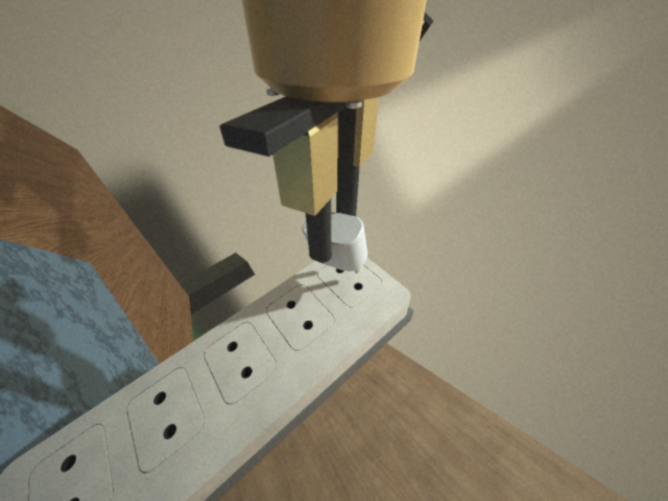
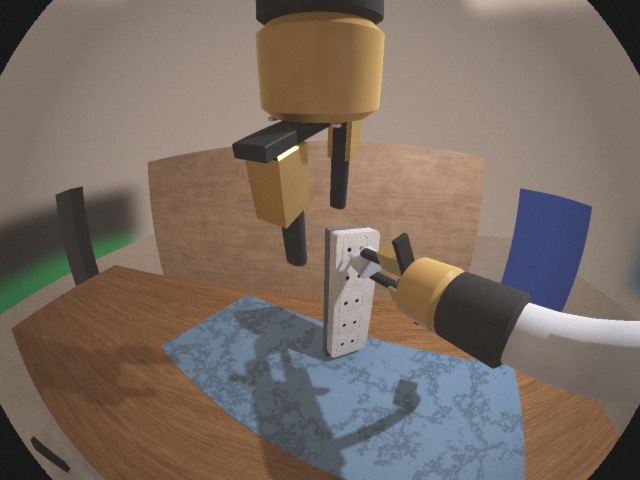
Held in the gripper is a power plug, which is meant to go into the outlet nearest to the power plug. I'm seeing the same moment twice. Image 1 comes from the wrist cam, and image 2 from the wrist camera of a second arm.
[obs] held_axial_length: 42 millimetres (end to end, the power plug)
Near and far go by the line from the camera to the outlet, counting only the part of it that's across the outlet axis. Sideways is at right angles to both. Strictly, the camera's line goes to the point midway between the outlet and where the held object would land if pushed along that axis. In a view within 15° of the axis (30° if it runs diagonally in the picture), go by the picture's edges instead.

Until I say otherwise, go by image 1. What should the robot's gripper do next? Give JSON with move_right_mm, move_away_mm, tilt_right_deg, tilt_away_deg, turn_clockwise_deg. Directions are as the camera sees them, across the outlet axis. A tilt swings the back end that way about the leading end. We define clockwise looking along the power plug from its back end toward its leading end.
{"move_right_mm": 3.0, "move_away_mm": -3.8, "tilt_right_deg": 6, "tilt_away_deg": 5, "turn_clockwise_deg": 24}
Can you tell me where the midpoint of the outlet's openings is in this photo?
(348, 277)
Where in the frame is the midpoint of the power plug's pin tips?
(343, 267)
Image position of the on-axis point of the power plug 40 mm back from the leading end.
(332, 228)
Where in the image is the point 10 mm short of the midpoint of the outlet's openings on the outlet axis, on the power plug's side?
(348, 269)
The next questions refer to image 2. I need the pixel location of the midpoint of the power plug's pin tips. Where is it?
(355, 251)
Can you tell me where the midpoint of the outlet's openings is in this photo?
(355, 248)
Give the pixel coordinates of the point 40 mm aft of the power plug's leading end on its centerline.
(372, 266)
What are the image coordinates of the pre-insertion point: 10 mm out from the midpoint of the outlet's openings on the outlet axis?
(359, 251)
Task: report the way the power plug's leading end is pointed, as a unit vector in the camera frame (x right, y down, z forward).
[-0.37, -0.41, 0.83]
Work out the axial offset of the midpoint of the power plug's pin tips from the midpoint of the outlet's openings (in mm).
7.6 mm
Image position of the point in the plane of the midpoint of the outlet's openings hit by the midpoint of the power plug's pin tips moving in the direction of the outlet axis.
(352, 249)
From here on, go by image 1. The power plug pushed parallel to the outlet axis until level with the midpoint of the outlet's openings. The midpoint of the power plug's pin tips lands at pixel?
(344, 273)
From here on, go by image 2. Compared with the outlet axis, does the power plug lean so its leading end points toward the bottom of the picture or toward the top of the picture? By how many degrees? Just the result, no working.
Up, 7 degrees
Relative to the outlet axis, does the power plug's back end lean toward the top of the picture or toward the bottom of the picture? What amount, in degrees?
Down, 7 degrees
